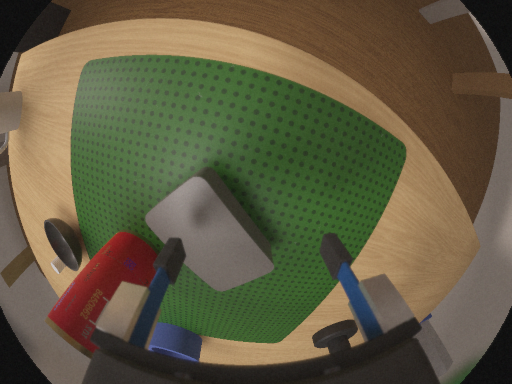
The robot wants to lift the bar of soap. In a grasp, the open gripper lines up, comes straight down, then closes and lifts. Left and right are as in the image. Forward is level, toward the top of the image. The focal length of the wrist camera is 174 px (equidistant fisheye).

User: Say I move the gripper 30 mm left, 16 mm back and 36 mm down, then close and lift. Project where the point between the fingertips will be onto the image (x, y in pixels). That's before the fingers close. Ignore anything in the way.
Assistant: [212, 235]

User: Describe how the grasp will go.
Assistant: It's held firmly, and lifts cleanly.
